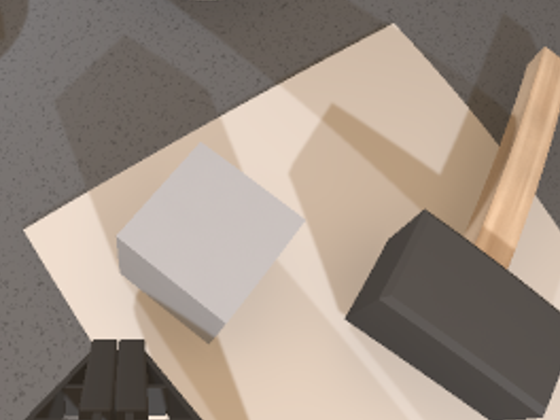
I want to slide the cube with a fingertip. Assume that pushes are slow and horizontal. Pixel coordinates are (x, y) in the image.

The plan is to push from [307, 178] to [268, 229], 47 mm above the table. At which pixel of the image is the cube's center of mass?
[205, 248]

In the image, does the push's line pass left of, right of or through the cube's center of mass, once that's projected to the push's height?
Right of it

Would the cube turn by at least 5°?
Yes
